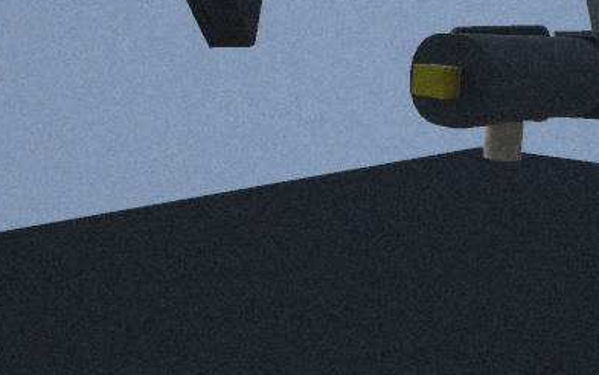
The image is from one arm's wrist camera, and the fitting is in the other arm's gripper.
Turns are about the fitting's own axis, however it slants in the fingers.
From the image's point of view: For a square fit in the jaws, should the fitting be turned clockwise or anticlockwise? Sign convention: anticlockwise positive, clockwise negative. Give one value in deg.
4.9
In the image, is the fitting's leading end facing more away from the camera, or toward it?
Toward
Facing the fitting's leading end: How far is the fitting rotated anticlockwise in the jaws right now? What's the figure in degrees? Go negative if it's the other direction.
-4.9
